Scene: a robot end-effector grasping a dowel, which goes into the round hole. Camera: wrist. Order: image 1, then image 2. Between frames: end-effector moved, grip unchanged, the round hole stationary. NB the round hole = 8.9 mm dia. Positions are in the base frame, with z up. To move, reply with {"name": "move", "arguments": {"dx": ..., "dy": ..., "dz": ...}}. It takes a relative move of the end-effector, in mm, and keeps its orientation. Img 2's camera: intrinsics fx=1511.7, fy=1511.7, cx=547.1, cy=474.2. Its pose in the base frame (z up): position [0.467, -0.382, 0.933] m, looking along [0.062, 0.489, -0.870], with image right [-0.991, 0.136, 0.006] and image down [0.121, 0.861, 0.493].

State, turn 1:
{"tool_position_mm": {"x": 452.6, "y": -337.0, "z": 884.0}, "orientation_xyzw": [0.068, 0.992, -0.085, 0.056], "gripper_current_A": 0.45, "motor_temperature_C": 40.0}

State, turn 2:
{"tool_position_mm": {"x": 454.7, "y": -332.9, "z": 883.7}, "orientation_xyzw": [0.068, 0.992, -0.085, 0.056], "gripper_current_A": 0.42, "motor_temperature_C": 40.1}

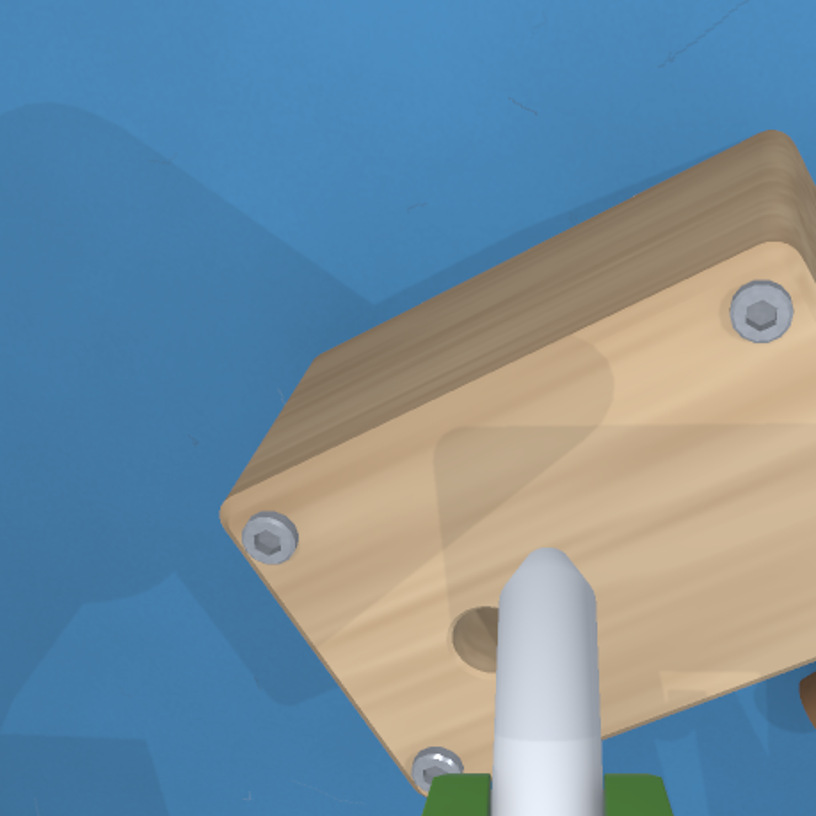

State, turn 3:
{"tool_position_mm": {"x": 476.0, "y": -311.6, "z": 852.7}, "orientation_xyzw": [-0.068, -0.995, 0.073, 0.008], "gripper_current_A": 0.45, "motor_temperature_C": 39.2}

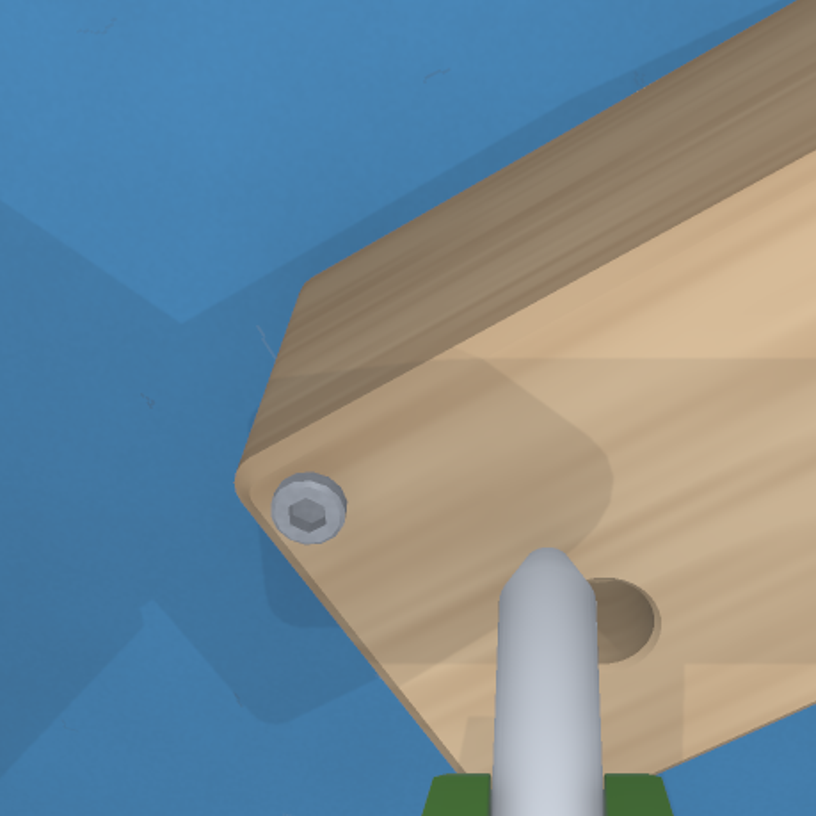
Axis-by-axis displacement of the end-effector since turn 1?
{"x": 23.4, "y": 25.4, "z": -31.3}

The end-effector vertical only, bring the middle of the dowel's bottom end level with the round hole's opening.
{"name": "move", "arguments": {"dx": 0.0, "dy": 0.0, "dz": -1.8}}

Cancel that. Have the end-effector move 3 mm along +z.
{"name": "move", "arguments": {"dx": 0.0, "dy": 0.0, "dz": 3.0}}
